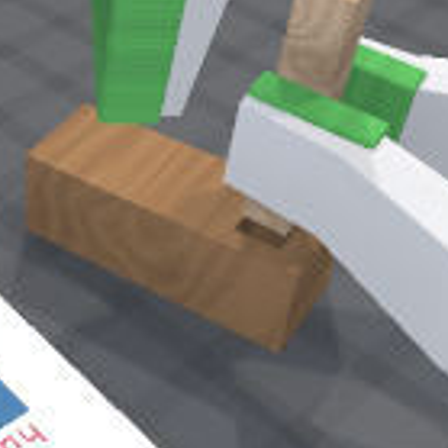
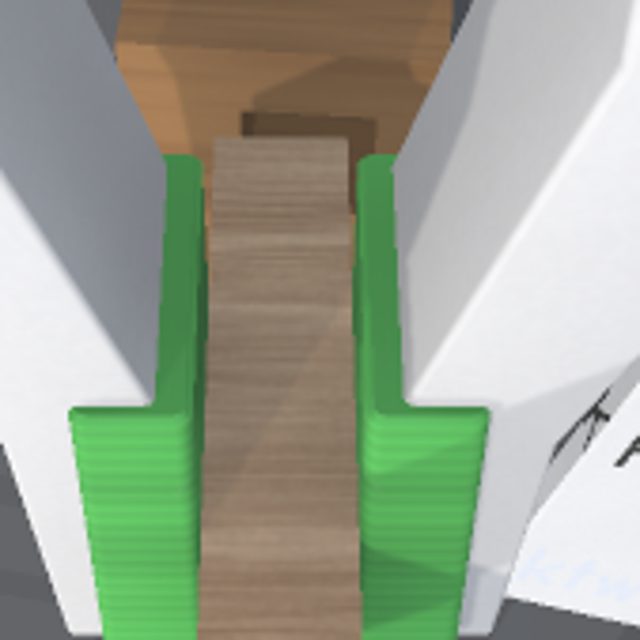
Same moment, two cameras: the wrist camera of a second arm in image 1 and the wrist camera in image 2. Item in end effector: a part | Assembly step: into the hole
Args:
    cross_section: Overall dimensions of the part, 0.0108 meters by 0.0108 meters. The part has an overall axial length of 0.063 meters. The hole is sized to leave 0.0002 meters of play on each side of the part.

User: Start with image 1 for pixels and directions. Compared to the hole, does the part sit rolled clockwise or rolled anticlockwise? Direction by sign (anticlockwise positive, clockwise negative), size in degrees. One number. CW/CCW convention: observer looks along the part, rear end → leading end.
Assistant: 0

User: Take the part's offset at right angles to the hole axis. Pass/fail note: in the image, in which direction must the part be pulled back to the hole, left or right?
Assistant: Left

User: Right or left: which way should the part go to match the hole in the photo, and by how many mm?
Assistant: Left, 0.8 mm

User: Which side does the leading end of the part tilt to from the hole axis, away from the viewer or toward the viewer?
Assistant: Away

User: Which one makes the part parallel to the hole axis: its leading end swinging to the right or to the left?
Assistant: Right

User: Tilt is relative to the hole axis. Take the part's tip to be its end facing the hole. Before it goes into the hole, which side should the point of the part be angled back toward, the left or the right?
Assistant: It should be angled back toward the right.

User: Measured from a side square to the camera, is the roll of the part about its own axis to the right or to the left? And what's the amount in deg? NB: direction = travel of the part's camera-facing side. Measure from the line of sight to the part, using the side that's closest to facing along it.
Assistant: Left, 16 degrees

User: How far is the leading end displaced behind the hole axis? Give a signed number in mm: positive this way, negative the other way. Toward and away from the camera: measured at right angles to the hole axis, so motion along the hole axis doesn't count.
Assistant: +1.9

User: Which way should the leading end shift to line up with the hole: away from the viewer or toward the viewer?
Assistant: Toward
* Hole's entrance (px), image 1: (268, 225)
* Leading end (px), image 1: (274, 210)
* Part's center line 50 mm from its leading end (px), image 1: (323, 34)
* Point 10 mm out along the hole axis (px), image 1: (274, 191)
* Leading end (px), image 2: (280, 188)
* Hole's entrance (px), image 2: (308, 164)
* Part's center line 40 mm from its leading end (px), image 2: (280, 572)
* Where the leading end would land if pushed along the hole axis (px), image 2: (284, 161)
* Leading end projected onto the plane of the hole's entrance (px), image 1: (272, 221)
